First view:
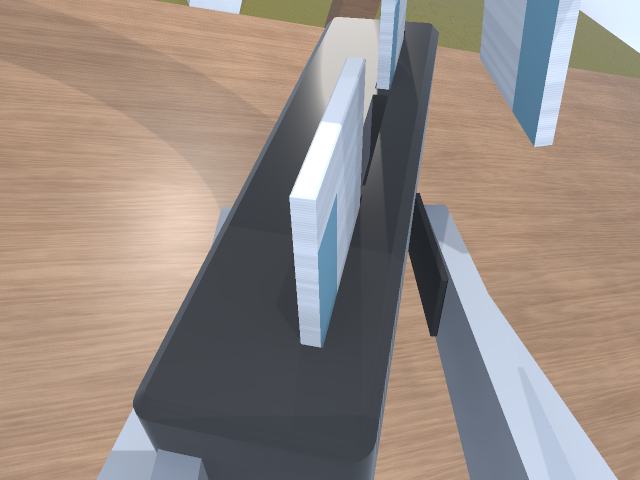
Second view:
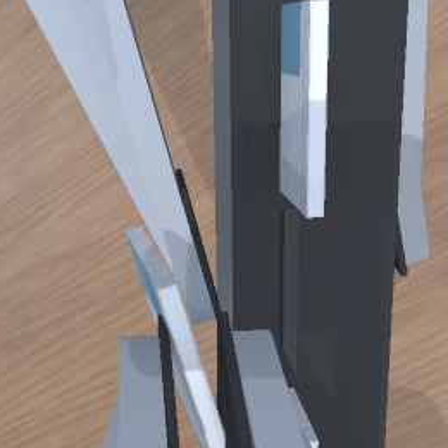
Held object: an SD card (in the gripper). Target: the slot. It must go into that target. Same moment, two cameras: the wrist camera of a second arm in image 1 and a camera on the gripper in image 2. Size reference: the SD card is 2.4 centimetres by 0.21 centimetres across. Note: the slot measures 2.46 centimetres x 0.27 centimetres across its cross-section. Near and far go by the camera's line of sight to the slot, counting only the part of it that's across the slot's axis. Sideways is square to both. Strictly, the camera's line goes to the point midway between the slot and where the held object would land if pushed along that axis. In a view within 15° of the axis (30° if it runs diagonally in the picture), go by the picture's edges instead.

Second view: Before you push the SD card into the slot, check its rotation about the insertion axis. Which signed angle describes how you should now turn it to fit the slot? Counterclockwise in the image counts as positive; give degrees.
-15°

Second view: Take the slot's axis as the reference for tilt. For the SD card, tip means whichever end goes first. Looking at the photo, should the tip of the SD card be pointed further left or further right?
It should be pointed further right.

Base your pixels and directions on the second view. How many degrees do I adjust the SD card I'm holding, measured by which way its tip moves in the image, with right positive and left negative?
6°

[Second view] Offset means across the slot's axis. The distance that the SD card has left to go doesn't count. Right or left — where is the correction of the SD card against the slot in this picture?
Right

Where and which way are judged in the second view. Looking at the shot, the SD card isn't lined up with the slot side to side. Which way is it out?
Left

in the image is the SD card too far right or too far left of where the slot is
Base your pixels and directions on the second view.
too far left

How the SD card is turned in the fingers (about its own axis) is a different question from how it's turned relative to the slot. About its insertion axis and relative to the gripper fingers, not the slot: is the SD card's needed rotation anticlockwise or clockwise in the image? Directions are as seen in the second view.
clockwise

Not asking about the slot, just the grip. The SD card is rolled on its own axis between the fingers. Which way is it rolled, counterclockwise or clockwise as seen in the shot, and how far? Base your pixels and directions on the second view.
Counterclockwise, 15°

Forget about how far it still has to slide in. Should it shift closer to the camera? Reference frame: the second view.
No
